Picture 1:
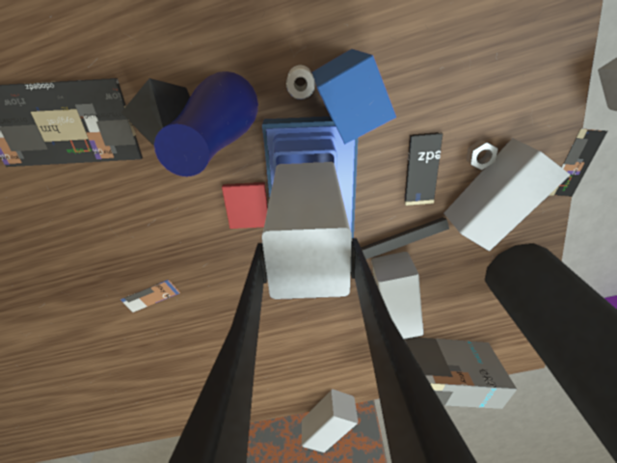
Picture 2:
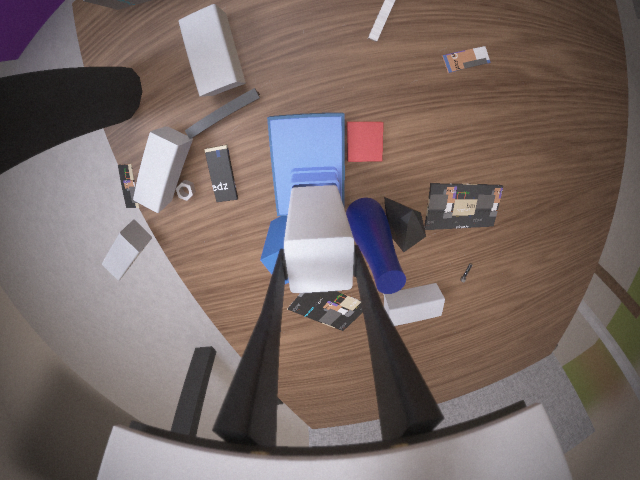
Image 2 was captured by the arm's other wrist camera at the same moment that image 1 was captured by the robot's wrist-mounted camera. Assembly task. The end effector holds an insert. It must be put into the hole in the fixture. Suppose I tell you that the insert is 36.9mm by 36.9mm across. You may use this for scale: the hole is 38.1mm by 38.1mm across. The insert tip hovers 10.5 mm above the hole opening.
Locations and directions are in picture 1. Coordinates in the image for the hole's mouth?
(306, 181)

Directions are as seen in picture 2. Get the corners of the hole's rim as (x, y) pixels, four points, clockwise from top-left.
(291, 184), (337, 182), (337, 223), (295, 225)

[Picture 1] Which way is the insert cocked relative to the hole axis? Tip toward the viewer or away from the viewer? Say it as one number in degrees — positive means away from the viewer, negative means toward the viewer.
0

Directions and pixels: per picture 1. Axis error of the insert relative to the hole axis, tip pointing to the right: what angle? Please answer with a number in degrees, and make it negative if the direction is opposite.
+1

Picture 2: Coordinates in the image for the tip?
(315, 207)

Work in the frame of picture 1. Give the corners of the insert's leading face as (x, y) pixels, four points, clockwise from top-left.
(275, 164), (335, 161), (335, 214), (280, 216)

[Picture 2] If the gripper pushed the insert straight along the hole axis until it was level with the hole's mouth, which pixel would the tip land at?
(315, 202)

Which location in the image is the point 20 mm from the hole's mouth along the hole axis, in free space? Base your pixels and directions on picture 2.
(315, 214)

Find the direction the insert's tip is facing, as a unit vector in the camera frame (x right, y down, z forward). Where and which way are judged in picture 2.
[-0.05, -0.52, 0.85]

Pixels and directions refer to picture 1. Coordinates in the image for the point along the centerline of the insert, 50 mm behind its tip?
(307, 230)

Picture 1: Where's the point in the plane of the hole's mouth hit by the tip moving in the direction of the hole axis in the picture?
(306, 184)

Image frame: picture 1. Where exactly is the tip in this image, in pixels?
(306, 190)

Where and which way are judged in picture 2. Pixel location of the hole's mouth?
(315, 204)

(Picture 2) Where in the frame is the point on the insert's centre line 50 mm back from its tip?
(317, 238)

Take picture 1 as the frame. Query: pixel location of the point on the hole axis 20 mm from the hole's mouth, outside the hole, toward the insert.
(306, 194)
